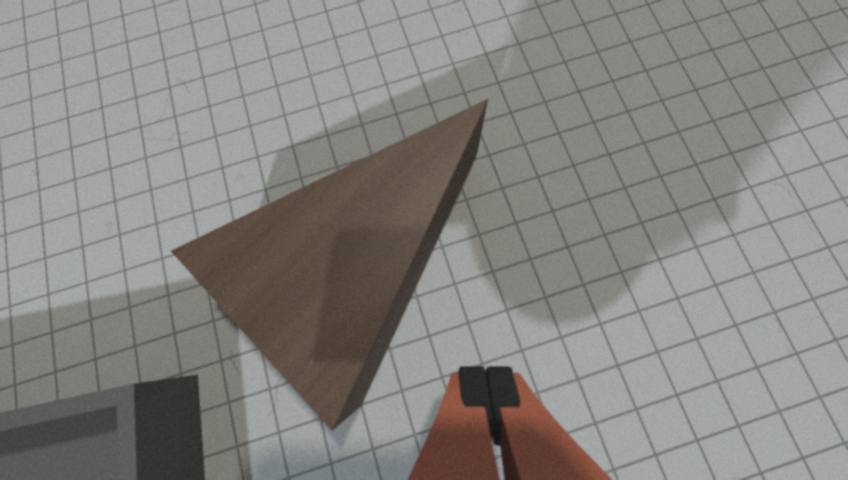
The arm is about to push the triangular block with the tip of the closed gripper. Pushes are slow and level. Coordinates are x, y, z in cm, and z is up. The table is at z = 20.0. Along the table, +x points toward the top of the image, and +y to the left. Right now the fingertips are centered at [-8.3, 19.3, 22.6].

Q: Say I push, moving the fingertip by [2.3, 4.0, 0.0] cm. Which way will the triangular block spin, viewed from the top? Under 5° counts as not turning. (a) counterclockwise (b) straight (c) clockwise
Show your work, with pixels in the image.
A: The push goes from [484, 378] to [313, 277].
In the image, it goes mostly left.
The center of mass is at [349, 262]. Projected to the push's height, it's at [340, 255].
The push's line passes below the center of mass.
Pushing left, below the center of mass, turns it clockwise.
Answer: c

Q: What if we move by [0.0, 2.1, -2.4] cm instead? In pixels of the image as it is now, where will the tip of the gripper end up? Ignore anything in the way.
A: [402, 370]

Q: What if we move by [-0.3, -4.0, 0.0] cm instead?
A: [670, 395]

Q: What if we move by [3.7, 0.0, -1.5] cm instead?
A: [474, 234]
